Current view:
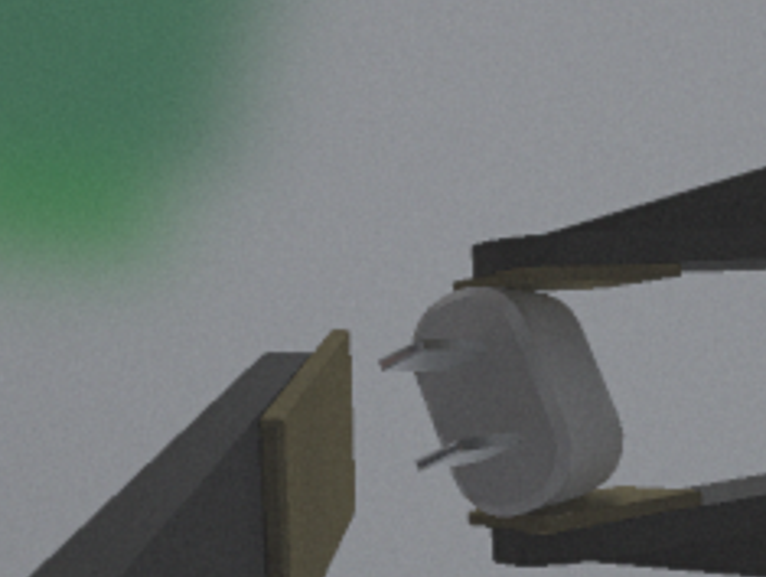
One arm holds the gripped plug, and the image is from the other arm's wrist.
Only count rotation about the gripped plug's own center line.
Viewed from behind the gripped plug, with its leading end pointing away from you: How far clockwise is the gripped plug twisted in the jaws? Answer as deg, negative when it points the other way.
20

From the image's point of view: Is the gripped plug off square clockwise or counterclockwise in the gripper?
Counterclockwise

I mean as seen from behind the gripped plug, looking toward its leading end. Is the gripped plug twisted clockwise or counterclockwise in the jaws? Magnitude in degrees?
20° clockwise

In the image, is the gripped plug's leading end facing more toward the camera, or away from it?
Toward

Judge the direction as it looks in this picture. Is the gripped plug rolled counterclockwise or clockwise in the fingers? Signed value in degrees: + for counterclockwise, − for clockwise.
20
